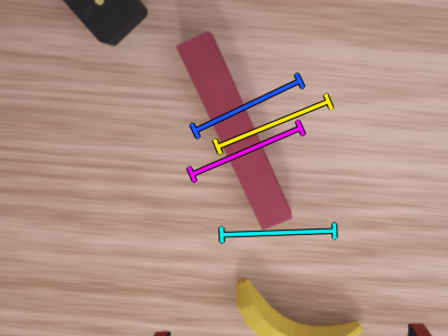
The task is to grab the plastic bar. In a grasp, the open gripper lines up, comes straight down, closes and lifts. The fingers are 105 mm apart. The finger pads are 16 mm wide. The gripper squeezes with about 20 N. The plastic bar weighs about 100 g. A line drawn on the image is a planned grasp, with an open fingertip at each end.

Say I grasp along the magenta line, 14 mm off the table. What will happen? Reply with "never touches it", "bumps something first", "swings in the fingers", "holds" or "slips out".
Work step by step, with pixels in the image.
Open fingertips: [191, 174] and [300, 127]
Way in: clear.
The fingers overlap it by 9 mm from their tips.
Width at the pads: 28 mm
Once gripped, the pads press on it head-on.
Weight: about 100 g
Center of mass: [238, 135], 15 mm horizontally from the middle of where it's gripped
The pads can hold that.
Answer: holds
